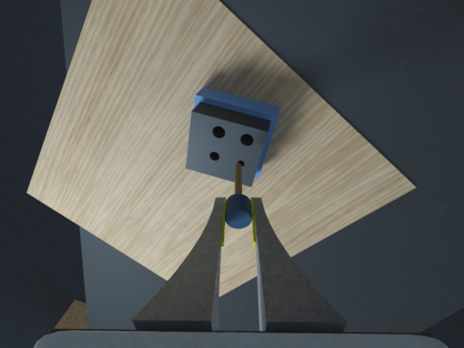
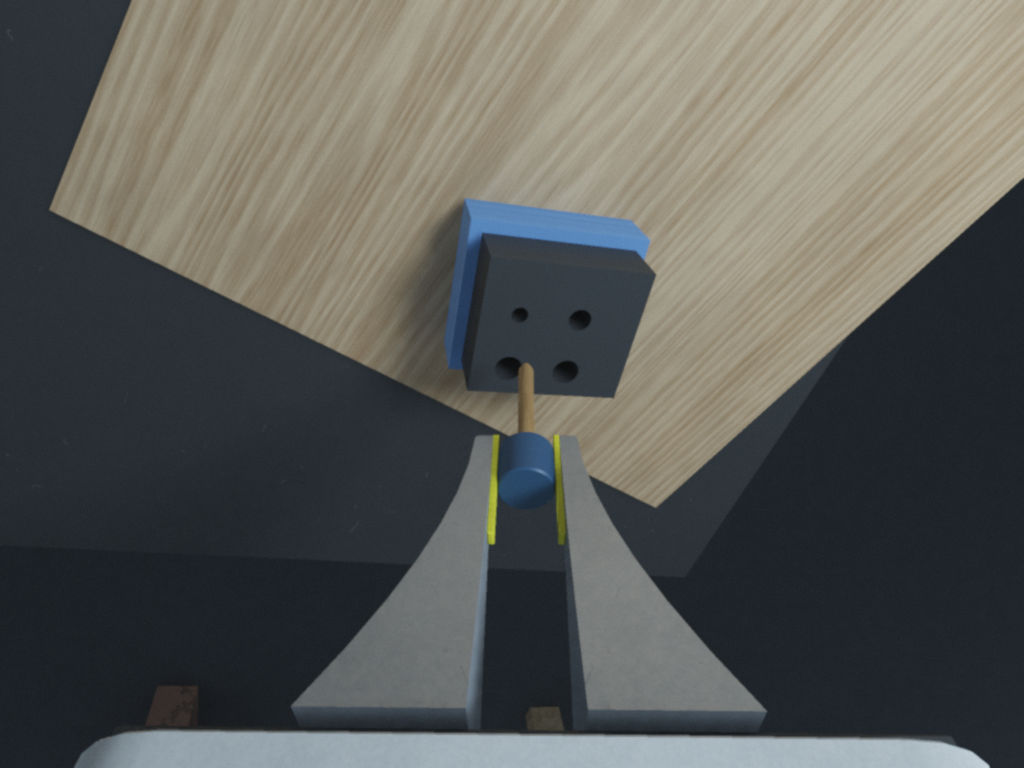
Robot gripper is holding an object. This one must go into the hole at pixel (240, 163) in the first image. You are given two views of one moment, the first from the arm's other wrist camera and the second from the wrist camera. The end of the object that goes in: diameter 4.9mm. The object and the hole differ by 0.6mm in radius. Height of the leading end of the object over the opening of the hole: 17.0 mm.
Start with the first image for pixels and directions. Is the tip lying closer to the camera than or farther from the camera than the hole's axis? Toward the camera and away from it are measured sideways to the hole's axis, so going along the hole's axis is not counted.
closer
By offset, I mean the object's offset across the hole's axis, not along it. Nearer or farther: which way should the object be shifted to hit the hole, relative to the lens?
Farther
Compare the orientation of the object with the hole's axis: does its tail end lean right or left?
right
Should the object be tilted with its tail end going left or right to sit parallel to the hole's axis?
left
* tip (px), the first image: (238, 164)
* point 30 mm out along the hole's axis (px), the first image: (233, 185)
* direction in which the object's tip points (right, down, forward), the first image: [0.02, -0.58, 0.82]
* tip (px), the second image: (526, 366)
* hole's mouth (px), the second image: (519, 315)
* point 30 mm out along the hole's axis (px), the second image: (537, 361)
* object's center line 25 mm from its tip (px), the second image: (526, 411)
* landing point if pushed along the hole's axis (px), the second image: (516, 340)
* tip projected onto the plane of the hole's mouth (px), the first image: (242, 152)
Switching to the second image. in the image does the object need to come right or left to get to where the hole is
right
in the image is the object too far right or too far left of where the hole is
too far left
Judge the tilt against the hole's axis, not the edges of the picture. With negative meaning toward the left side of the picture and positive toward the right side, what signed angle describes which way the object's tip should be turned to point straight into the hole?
-10.4°
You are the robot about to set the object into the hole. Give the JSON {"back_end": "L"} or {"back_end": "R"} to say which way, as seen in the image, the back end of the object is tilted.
{"back_end": "L"}
